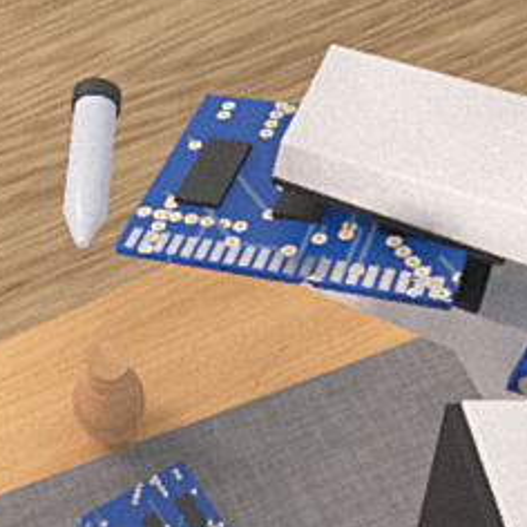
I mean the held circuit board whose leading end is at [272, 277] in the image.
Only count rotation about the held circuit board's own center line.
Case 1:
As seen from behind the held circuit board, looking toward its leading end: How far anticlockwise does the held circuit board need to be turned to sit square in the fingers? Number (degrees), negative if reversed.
15

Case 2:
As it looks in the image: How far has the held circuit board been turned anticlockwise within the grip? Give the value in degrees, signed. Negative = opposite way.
15

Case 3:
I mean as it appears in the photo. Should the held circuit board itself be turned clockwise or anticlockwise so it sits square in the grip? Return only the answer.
clockwise
